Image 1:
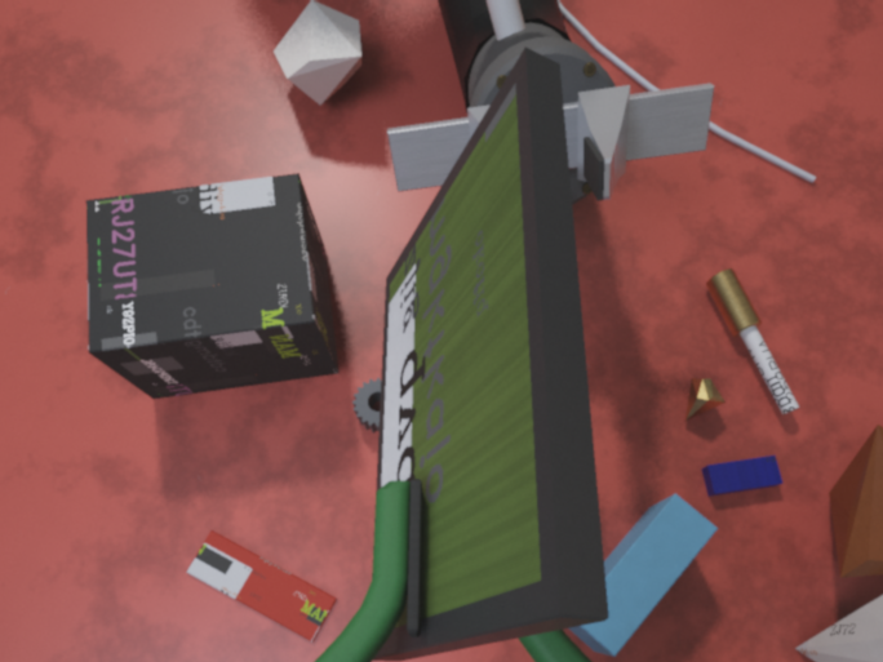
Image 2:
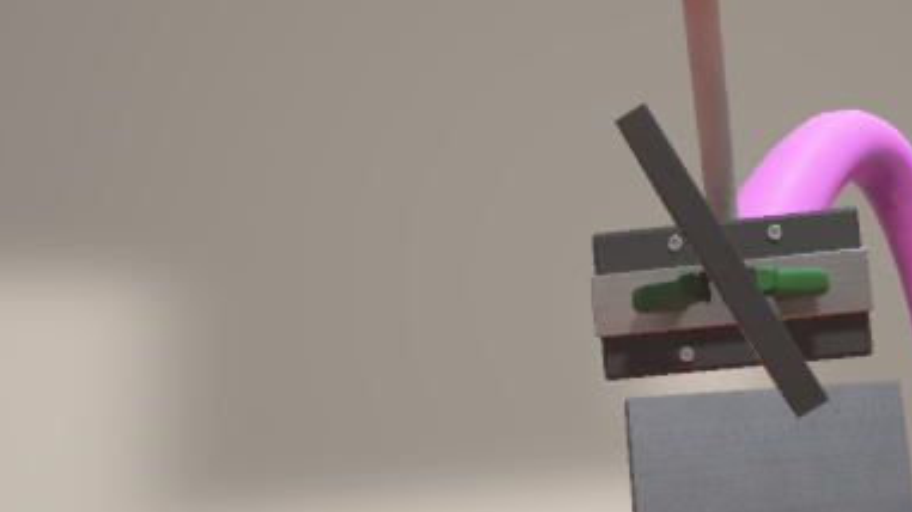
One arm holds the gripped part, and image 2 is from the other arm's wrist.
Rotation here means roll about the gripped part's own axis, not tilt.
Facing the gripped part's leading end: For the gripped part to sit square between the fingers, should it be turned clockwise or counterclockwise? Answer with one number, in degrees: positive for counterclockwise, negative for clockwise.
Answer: -26
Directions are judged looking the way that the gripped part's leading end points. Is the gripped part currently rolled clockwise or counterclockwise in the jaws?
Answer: Clockwise
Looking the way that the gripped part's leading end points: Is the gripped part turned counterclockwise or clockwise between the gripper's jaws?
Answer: Clockwise
